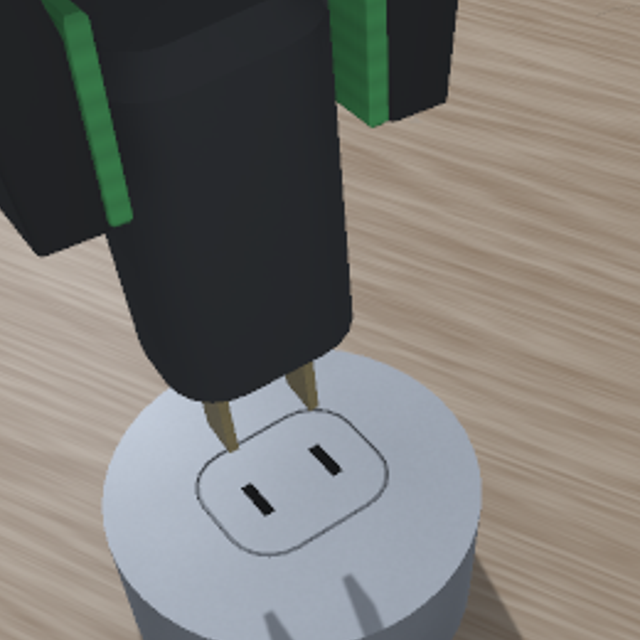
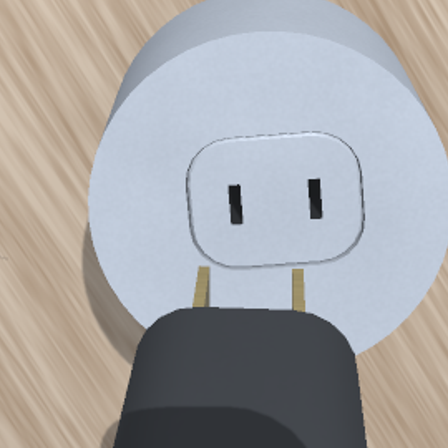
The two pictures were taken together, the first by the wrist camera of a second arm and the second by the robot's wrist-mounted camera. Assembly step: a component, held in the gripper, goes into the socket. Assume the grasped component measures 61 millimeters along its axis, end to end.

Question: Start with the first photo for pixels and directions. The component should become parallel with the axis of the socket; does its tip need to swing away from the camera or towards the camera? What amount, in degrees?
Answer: 1° towards
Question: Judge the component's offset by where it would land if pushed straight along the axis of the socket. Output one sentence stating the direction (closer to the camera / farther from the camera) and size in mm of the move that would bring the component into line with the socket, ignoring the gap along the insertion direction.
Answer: Move it 3.2 mm farther from the camera.
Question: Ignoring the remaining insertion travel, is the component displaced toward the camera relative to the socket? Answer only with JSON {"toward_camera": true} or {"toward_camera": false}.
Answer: {"toward_camera": true}
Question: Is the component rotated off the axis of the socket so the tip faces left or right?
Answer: Right
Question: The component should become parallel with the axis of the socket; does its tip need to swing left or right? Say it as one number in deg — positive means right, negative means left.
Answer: -3
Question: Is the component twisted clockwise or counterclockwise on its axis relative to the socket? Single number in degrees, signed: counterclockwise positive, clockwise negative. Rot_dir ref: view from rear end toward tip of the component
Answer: -4
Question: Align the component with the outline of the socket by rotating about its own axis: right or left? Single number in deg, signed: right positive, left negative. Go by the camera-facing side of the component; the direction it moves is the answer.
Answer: 4
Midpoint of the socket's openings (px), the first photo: (292, 479)
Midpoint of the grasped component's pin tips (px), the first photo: (263, 416)
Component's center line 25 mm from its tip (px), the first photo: (237, 281)
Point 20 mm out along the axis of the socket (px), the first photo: (283, 389)
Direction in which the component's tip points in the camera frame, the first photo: [0.08, 0.49, 0.87]
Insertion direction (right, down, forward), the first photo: [0.04, 0.52, 0.86]
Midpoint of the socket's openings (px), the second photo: (275, 201)
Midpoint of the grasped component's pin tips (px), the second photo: (251, 287)
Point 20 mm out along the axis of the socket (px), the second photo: (282, 283)
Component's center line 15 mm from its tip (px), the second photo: (246, 370)
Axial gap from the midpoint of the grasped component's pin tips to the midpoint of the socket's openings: 18.5 mm
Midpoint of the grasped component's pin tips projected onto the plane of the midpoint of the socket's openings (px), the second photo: (249, 211)
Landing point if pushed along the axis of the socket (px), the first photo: (273, 498)
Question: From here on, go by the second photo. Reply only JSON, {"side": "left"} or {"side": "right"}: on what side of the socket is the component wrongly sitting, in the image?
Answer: {"side": "left"}
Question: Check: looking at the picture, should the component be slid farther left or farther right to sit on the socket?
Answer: Farther right
